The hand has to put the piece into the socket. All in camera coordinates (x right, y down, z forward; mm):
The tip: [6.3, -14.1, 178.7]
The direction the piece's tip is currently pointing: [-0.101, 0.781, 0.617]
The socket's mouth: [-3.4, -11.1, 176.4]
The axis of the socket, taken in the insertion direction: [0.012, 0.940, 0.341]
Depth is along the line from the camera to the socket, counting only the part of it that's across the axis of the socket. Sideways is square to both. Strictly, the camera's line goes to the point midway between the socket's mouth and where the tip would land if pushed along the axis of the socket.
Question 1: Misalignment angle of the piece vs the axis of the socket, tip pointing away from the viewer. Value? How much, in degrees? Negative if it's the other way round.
+18
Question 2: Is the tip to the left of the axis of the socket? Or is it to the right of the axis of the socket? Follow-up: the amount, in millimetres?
9.6 mm right
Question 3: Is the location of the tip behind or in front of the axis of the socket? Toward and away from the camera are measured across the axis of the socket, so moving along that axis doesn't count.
Behind
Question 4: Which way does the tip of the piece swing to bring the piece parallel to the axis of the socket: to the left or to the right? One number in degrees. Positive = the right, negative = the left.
+7
